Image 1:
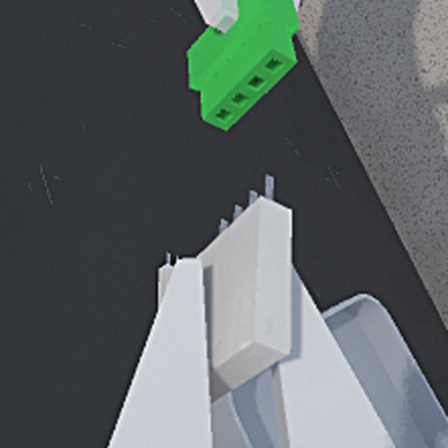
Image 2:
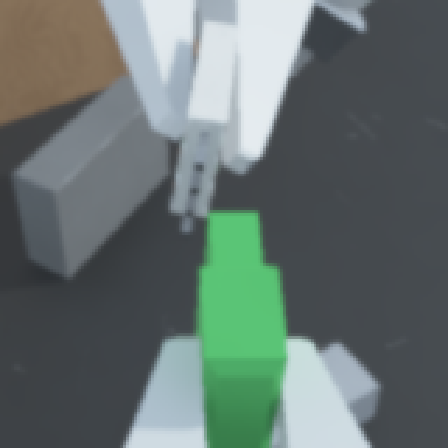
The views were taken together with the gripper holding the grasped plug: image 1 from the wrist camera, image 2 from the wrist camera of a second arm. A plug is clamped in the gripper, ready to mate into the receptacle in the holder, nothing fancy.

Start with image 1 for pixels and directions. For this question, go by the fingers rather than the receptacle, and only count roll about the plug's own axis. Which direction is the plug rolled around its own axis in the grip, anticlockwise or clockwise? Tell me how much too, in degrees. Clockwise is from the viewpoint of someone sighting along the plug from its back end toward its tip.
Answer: 29° clockwise
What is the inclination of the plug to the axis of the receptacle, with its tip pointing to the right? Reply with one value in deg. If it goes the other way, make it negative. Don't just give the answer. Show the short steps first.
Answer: Tip at (244, 201)
30 mm back along its center line: (233, 348)
If it were straight, that would be at (262, 352)
The difference has a component of 28.6 px to the left
At about 6.55 px/mm, that's 28.6 / 6.55 = 4.4 mm
Its back end leans asin(4.4 / 30) = 8° that way, so its tip points to the right
Answer: 8
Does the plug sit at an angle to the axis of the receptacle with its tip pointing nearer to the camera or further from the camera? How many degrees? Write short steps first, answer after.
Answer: If it were straight, the plug would be seen about 51° from end-on
It's seen about 49° from end-on
Its back end leans 51 - 49 = 2° nearer to the camera, so its tip points further from the camera
Answer: 2° further
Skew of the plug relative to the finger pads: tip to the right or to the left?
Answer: right
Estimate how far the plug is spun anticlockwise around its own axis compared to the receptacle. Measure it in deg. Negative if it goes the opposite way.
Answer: 6
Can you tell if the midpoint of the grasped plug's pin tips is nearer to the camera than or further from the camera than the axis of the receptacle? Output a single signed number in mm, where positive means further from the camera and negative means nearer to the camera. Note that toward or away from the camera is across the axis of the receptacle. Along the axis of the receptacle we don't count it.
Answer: 9.2
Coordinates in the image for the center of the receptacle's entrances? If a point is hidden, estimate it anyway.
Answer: (247, 92)
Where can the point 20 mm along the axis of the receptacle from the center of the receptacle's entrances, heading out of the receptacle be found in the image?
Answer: (259, 168)
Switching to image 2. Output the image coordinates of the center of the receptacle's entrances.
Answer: (227, 264)
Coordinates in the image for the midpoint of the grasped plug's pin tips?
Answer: (192, 202)
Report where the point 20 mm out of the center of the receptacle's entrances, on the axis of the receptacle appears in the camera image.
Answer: (220, 158)
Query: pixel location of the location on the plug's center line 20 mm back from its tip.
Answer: (204, 121)
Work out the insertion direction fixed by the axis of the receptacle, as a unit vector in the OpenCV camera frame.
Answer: [-0.03, 0.74, -0.67]
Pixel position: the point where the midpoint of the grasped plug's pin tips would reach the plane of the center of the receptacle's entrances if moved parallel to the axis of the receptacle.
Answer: (196, 303)
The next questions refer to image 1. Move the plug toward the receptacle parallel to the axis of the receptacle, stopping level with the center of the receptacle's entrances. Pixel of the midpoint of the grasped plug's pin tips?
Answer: (234, 127)
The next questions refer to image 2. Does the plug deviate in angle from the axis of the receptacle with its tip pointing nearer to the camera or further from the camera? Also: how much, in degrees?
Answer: 4° nearer
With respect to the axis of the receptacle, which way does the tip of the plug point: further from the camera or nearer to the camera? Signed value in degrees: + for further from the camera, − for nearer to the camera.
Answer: -4
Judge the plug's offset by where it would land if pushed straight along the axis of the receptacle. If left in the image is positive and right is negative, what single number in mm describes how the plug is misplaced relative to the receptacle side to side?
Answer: +4.6 mm
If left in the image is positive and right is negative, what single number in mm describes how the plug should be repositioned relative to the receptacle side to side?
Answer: -4.6 mm
